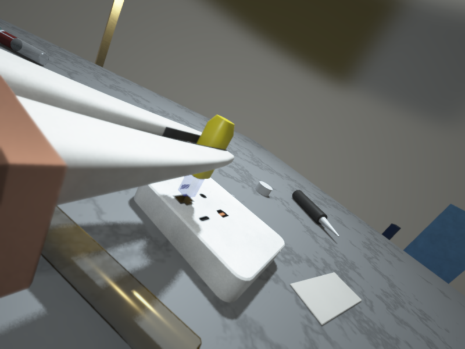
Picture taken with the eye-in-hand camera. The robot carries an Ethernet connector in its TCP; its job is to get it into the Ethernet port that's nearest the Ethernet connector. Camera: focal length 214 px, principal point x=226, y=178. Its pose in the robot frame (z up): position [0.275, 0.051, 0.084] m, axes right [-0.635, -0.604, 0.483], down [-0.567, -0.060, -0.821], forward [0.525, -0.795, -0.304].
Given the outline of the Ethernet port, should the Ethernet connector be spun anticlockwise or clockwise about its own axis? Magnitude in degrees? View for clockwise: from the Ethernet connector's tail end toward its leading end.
0.0°

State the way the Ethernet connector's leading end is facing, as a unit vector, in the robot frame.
[0.00, 0.00, -1.00]

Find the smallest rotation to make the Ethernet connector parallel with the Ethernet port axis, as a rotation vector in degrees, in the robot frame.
[0, 0, 0]

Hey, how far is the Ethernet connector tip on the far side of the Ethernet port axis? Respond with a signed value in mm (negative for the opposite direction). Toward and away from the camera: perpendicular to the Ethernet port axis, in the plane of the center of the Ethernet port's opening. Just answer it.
0.0

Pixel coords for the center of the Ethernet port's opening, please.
x=183, y=198

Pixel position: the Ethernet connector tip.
x=187, y=192

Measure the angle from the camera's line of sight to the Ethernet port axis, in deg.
62.1°

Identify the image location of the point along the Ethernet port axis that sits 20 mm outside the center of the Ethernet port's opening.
x=197, y=173

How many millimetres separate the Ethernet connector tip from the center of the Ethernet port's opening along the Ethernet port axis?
5.0 mm
